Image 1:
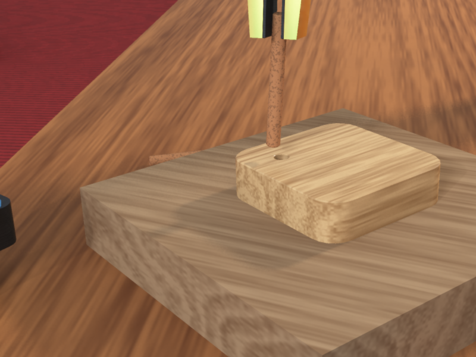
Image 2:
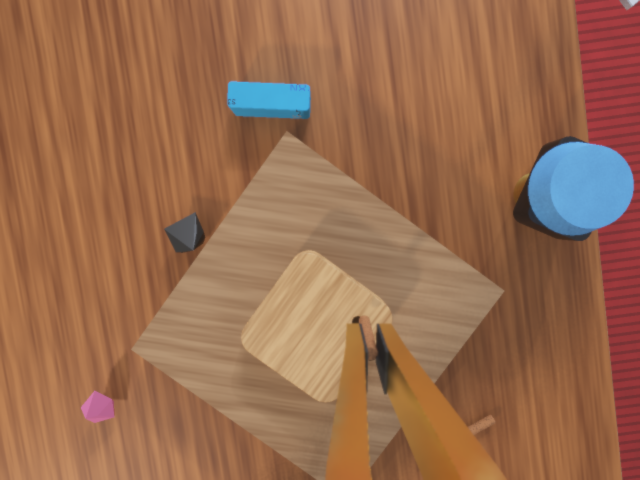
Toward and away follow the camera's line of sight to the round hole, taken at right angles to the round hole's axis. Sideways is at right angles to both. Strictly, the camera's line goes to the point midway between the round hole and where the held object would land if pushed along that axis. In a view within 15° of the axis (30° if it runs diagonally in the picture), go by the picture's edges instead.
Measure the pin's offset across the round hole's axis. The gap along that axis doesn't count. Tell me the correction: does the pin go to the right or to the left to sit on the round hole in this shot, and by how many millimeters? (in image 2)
To the left, 4 millimeters

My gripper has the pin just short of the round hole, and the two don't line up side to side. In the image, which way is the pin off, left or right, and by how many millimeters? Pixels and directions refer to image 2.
Right, 4 mm

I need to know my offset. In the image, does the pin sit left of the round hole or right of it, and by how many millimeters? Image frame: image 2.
Right of it, 4 mm

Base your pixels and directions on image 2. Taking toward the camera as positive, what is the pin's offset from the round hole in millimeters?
1 mm

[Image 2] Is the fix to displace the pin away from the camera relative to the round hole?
Yes

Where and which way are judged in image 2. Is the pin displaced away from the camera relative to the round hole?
No

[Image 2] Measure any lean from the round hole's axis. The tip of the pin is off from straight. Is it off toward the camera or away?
away

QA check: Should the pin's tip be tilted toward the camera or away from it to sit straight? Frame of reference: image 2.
The tip should be tilted 3.0° toward the camera.

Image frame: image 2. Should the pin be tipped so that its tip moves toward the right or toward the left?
Its tip should move toward the left.

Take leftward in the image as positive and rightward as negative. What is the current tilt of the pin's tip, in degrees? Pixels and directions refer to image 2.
-3.3°
